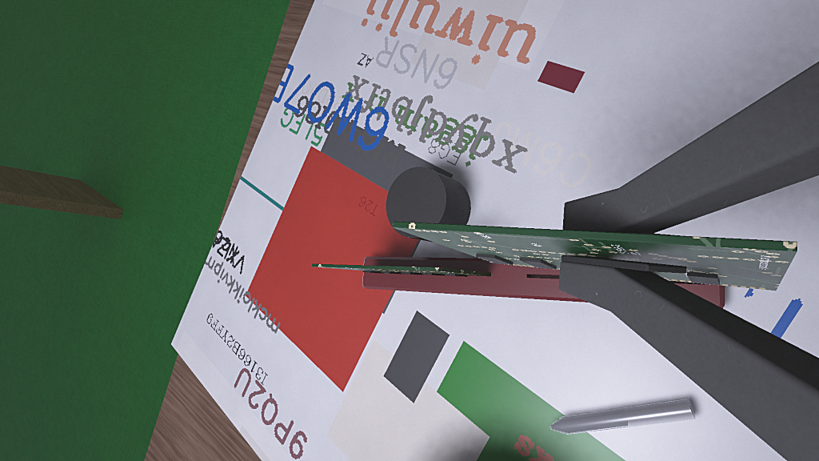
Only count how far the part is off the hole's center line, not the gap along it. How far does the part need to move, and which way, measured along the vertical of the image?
2 mm toward the top

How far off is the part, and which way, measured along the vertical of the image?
2 mm toward the bottom

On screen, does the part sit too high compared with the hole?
No

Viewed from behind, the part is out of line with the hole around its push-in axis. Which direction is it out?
Clockwise

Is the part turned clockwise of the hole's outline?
Yes.

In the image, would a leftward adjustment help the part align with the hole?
Yes

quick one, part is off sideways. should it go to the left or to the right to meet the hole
to the left

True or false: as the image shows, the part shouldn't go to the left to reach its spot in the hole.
False

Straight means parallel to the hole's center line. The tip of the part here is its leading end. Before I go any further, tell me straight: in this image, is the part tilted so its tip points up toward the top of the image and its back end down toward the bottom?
No

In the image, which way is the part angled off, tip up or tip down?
Tip down
